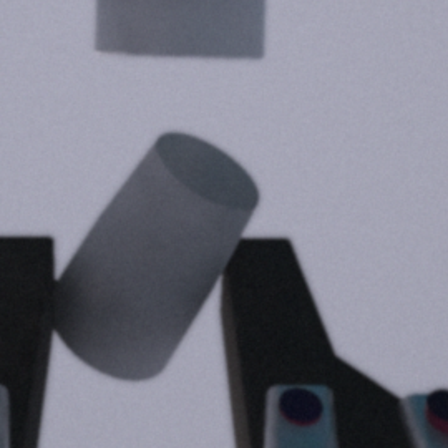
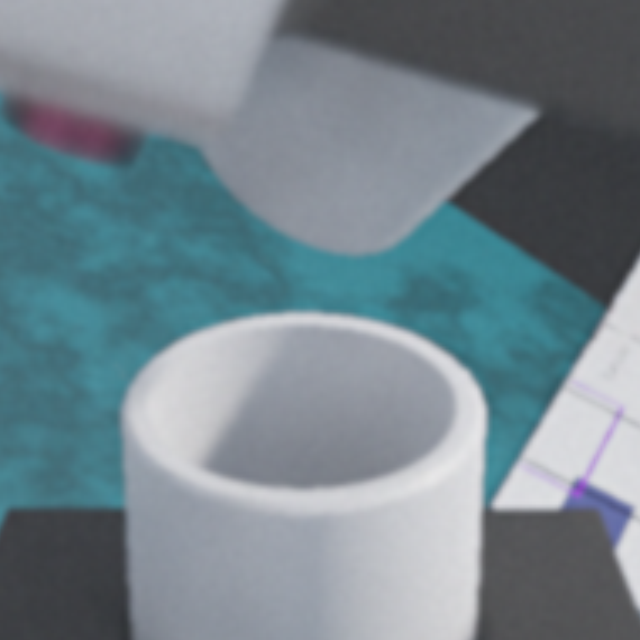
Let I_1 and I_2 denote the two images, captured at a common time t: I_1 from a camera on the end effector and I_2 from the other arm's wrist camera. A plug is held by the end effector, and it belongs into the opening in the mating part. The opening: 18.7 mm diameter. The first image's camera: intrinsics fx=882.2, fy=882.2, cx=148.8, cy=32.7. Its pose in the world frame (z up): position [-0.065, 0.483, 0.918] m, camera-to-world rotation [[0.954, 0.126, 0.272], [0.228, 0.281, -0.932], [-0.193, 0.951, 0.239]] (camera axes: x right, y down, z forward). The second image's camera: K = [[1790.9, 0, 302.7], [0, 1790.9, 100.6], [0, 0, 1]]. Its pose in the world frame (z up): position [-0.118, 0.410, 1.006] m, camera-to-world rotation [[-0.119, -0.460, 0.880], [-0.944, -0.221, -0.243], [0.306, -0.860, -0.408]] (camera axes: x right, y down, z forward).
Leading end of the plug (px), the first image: (208, 169)
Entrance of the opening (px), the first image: (178, 57)
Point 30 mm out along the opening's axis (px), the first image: (170, 295)
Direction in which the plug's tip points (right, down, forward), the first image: [0.47, -0.82, -0.33]
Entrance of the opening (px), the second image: (303, 400)
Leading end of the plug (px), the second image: (305, 151)
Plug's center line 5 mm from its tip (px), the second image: (348, 96)
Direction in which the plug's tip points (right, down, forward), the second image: [-0.50, 0.66, 0.56]
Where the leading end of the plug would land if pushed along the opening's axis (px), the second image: (305, 359)
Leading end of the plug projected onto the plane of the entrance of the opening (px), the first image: (211, 58)

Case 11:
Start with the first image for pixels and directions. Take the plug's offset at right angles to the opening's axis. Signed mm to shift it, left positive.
4.3 mm

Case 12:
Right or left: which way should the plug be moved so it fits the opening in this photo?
left

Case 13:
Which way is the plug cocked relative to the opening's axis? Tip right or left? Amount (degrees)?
Right, 27°

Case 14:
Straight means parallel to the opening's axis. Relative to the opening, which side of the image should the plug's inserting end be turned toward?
Left

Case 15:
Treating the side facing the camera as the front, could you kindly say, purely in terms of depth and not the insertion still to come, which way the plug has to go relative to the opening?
Toward the front

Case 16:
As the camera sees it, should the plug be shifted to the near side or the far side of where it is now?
the near side

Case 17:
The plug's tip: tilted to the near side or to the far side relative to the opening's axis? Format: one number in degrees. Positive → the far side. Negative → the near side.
-22

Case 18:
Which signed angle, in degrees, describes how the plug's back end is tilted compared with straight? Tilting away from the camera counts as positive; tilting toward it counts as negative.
+22°

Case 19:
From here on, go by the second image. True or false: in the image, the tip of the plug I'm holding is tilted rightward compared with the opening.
False
